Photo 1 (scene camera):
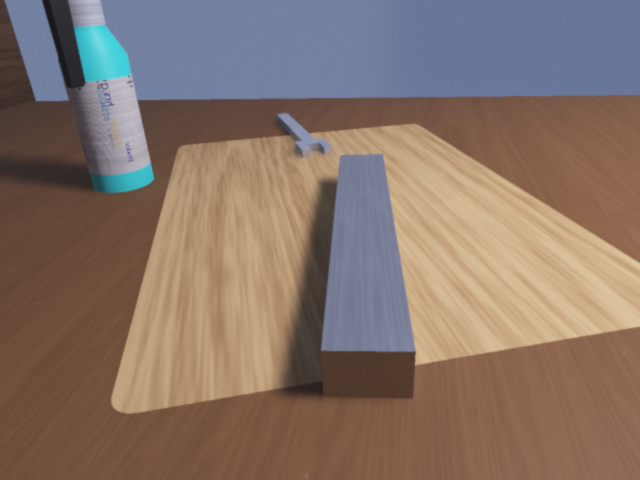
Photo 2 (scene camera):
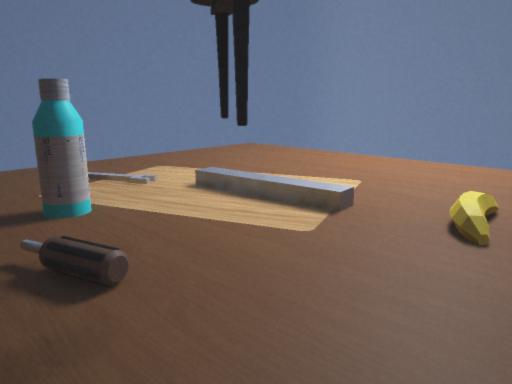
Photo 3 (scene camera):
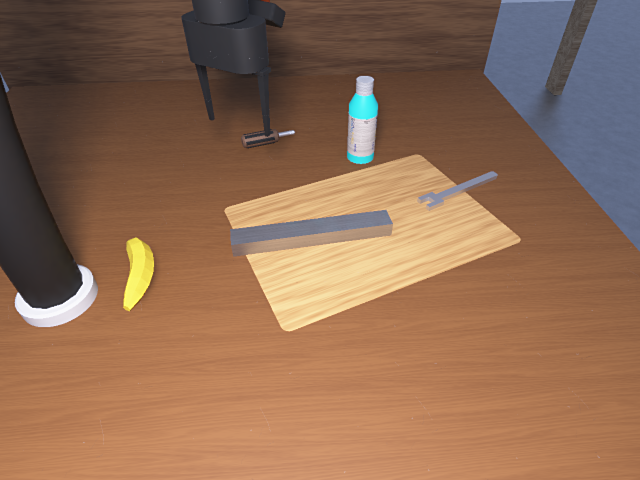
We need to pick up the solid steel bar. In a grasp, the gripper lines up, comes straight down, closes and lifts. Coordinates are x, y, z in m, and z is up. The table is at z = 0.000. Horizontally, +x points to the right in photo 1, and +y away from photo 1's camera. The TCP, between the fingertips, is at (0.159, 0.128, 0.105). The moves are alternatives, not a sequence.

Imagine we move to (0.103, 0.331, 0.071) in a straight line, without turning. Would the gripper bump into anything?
Yes.

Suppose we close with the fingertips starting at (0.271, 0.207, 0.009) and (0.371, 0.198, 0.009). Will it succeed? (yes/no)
yes

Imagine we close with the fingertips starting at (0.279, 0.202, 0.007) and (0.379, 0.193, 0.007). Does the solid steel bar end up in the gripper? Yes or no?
Yes

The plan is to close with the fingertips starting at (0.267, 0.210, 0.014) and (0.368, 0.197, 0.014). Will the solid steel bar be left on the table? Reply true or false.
false

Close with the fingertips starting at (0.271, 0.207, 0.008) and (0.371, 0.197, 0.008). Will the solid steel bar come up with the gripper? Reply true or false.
true

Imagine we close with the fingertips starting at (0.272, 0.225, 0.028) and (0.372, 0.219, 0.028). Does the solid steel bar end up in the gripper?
No
